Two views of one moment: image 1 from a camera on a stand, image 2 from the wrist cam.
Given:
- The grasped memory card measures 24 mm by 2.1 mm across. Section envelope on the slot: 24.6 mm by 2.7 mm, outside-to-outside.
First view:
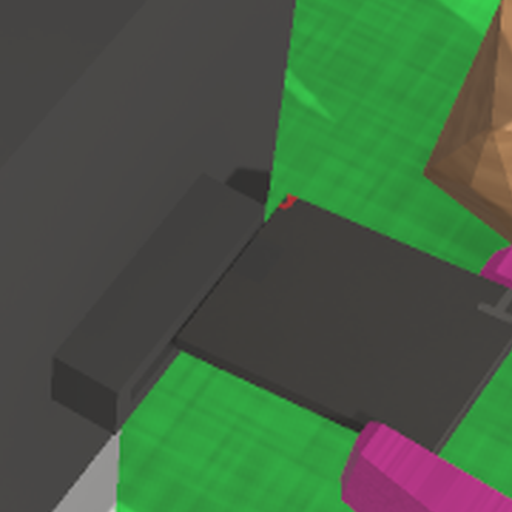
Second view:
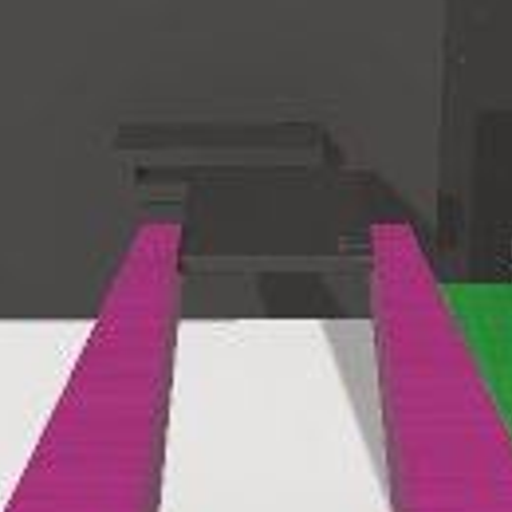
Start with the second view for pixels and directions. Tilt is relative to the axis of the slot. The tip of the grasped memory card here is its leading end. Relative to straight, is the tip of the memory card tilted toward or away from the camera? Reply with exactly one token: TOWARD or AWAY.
AWAY
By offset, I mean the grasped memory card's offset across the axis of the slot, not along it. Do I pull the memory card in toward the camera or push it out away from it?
Push it out away from the camera, 1.0 mm.
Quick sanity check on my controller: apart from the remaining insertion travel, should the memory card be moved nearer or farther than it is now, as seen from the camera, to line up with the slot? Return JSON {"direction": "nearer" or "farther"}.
{"direction": "farther"}
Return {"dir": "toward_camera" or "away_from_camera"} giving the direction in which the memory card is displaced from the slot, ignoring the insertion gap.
{"dir": "toward_camera"}
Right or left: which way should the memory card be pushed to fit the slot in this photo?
It should be pushed to the left.
